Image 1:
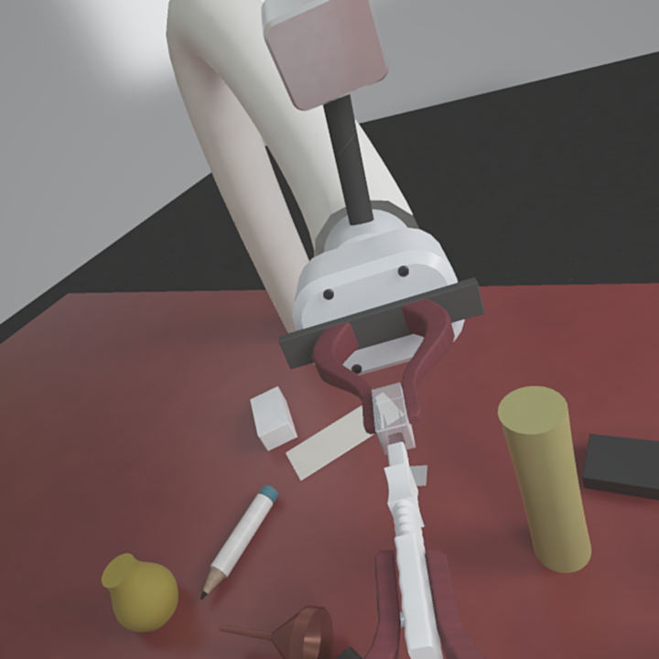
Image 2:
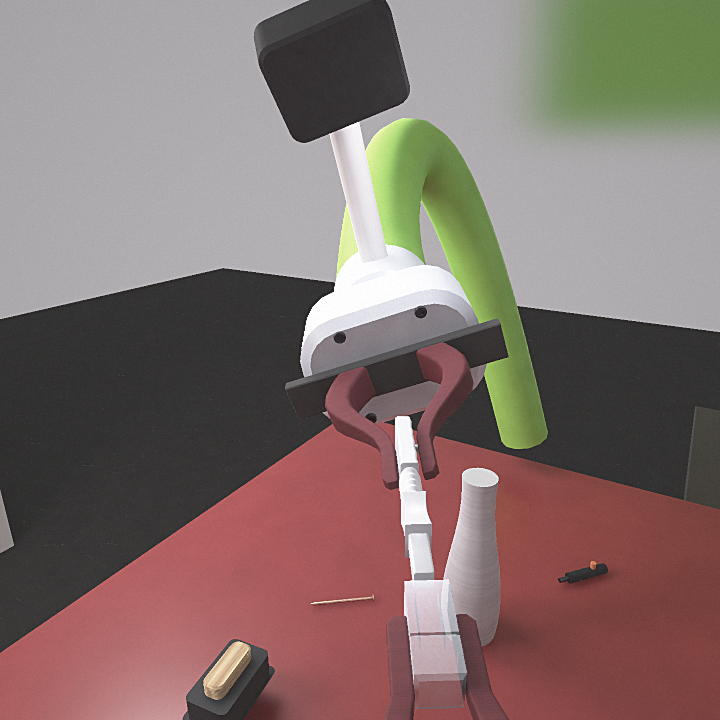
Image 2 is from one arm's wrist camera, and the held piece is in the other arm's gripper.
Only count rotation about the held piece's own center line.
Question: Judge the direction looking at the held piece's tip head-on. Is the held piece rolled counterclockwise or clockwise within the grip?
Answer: clockwise
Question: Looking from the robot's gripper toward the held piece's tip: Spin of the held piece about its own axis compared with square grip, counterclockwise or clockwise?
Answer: counterclockwise
